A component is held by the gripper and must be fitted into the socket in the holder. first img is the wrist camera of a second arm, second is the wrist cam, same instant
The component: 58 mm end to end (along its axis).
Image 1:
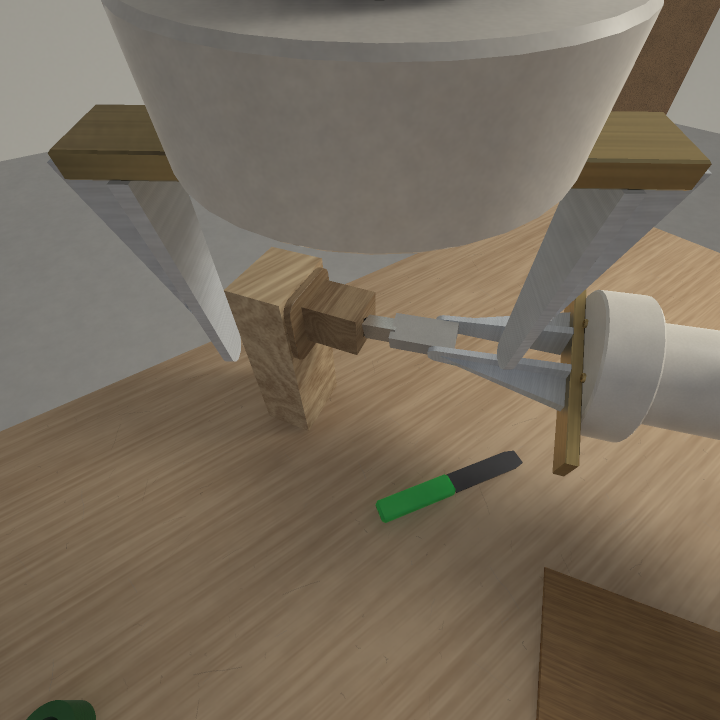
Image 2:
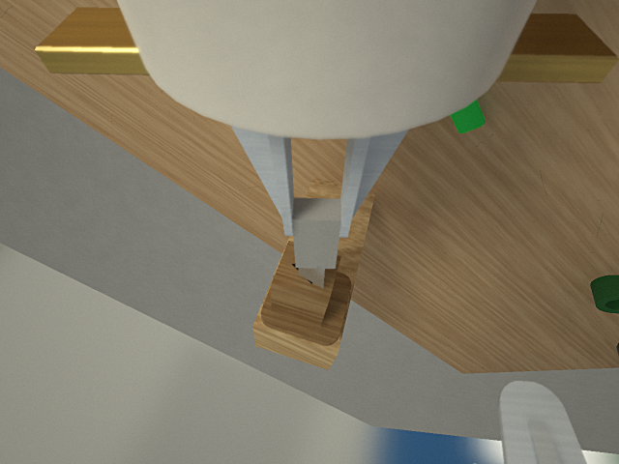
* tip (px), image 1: [365, 325]
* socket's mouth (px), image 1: [366, 323]
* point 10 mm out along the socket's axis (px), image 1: [380, 327]
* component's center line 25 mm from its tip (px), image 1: [403, 332]
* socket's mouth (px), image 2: [307, 269]
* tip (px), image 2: [315, 275]
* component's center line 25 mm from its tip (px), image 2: [315, 251]
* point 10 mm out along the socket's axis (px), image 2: [309, 259]
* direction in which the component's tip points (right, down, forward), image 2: [0.00, 0.57, 0.82]
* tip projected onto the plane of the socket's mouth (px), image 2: [314, 276]
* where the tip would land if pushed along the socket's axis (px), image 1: [363, 324]
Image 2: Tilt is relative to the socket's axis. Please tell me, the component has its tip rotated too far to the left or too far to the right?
Too far to the right.
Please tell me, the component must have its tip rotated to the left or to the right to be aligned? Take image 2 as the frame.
To the left.
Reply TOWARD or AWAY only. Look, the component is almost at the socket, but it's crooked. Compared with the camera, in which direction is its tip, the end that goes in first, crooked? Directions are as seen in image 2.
AWAY
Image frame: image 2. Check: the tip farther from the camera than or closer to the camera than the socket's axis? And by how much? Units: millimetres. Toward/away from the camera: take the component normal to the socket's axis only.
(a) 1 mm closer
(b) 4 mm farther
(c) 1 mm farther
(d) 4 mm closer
d
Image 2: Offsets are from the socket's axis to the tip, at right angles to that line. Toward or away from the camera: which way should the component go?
Away from the camera
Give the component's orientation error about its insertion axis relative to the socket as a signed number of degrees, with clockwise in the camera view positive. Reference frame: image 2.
-14.4°
